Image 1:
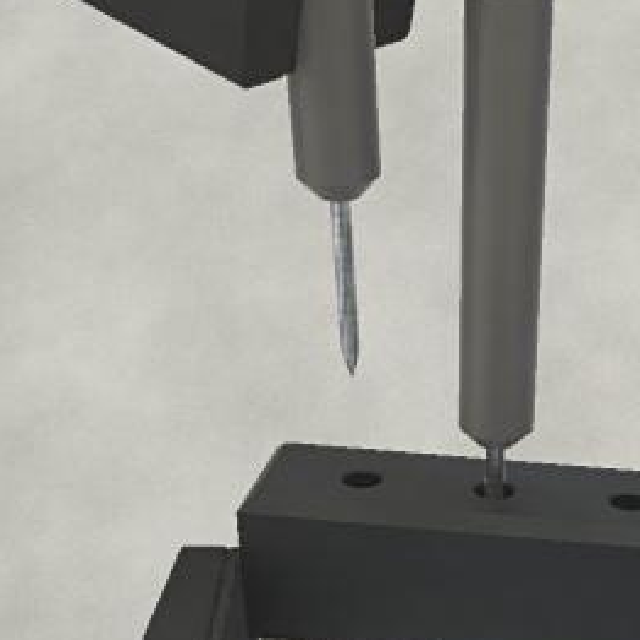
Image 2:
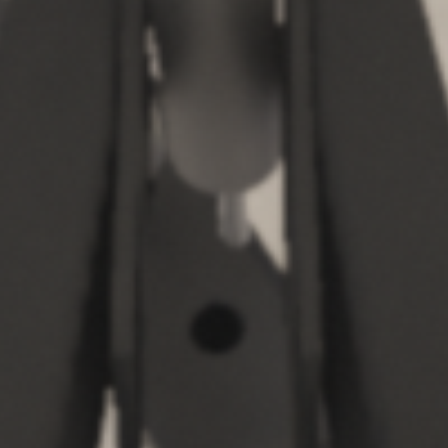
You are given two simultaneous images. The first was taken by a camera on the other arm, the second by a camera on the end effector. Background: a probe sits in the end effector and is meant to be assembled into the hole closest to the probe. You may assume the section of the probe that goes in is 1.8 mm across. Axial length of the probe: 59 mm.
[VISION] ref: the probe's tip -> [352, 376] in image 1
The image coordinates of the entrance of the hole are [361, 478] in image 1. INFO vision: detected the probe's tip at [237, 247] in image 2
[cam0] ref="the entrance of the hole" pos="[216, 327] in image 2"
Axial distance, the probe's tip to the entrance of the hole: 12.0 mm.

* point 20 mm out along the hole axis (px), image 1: [356, 282]
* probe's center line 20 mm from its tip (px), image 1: [337, 157]
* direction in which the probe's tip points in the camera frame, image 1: [0.00, 0.83, 0.56]
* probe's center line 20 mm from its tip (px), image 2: [226, 131]
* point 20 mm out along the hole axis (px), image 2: [189, 227]
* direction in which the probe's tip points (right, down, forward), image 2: [0.04, 0.47, 0.88]
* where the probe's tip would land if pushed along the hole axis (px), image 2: [250, 305]
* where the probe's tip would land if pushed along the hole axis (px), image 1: [355, 491]
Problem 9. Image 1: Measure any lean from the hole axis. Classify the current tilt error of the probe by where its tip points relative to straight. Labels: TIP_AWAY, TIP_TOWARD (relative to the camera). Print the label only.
TIP_AWAY
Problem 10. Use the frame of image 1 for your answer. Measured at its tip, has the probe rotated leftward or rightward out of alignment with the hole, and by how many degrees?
Rightward, 2°
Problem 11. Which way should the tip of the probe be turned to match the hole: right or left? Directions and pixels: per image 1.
Left
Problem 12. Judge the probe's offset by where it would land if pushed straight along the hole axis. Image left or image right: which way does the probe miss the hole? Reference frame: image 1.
Image left
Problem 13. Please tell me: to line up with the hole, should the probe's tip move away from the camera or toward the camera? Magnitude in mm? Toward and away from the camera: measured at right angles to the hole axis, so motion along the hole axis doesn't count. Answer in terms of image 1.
2.9 mm away
